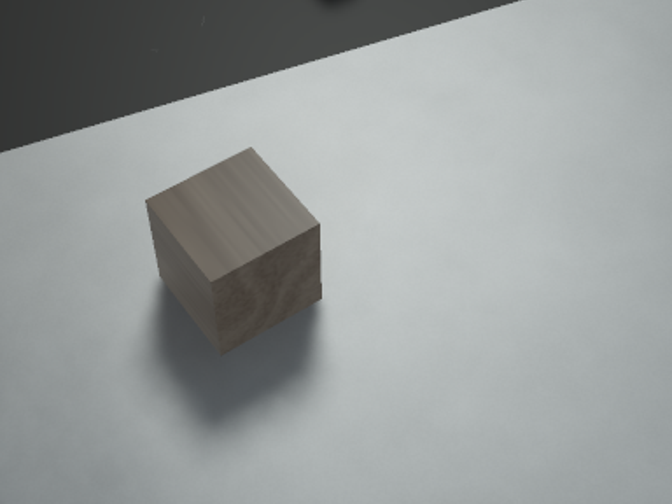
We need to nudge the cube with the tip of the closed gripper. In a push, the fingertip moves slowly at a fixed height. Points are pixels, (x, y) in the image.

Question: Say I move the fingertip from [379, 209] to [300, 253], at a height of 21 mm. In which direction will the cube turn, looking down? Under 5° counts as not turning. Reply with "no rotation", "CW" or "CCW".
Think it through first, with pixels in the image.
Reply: In the image, it goes mostly left.
The center of mass is at [236, 250]. Projected to the push's height, it's at [235, 242].
The push's line passes below the center of mass.
Pushing left, below the center of mass, turns it clockwise.
Answer: CW
